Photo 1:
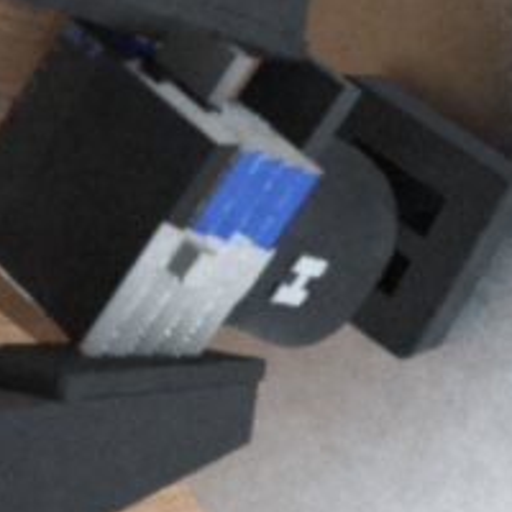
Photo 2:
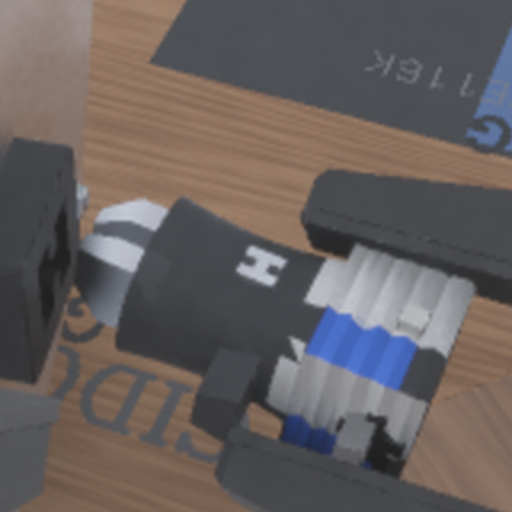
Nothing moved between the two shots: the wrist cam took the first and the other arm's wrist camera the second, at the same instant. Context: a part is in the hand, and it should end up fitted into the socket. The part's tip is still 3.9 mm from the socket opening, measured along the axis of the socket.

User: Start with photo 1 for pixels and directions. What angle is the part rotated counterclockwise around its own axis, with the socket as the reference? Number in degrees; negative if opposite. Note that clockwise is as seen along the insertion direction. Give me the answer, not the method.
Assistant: -2.2

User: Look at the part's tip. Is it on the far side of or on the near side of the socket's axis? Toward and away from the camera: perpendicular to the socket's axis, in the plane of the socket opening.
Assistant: Far side

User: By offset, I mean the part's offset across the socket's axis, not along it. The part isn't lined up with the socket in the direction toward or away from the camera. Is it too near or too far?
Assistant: Too far

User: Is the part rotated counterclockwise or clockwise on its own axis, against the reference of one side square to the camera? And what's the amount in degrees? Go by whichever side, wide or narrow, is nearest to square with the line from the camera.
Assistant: 22.3° clockwise

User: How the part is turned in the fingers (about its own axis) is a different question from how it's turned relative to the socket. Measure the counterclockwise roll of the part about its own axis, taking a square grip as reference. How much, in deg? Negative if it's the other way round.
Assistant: -28.4

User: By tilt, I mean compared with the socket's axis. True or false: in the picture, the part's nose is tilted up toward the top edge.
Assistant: False

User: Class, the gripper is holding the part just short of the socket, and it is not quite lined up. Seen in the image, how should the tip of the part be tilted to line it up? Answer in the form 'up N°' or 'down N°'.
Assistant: up 12.4°

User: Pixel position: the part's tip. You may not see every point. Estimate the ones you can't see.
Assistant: x=342, y=251

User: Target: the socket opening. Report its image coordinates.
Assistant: x=371, y=216

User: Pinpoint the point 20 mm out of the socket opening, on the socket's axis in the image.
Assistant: x=294, y=230

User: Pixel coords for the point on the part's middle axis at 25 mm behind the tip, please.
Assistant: x=237, y=223

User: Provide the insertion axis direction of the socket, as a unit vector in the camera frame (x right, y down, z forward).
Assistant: [0.47, -0.07, 0.88]

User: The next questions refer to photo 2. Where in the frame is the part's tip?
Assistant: x=88, y=246

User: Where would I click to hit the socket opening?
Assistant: x=54, y=266

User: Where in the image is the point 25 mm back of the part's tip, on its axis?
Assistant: x=243, y=311

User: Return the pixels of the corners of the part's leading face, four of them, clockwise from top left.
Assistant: x=102, y=209, x=97, y=246, x=73, y=284, x=78, y=246

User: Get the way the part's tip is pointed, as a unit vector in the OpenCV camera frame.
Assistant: [-0.90, -0.36, 0.23]

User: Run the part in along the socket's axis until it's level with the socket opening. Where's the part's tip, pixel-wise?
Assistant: x=62, y=242

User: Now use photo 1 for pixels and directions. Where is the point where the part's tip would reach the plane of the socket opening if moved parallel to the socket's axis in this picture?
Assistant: x=356, y=248
